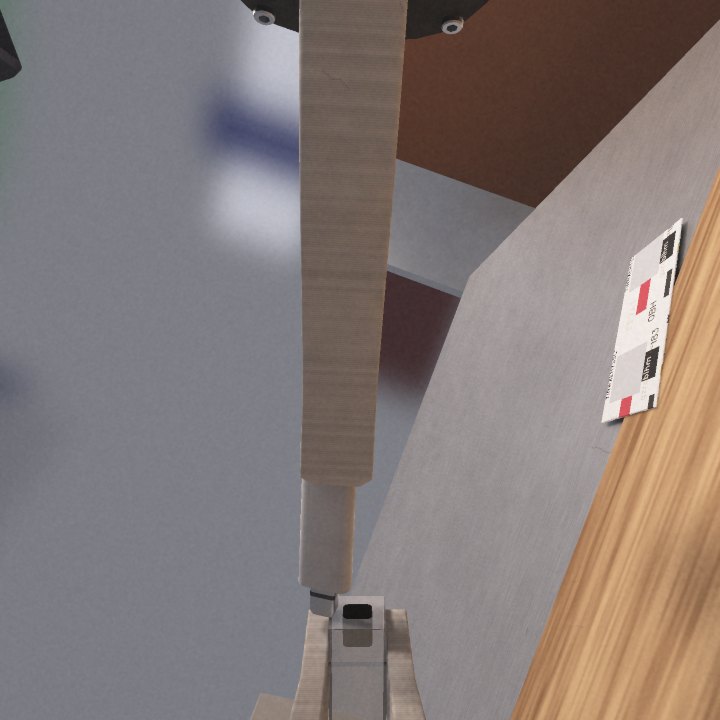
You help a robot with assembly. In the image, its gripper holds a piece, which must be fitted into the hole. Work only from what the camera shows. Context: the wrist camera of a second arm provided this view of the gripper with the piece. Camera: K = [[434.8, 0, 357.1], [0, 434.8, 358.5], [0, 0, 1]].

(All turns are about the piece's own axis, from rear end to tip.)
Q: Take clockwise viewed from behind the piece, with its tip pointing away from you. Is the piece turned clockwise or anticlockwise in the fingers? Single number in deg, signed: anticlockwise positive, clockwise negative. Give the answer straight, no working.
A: -15
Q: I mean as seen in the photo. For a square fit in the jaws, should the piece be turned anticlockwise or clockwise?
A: anticlockwise
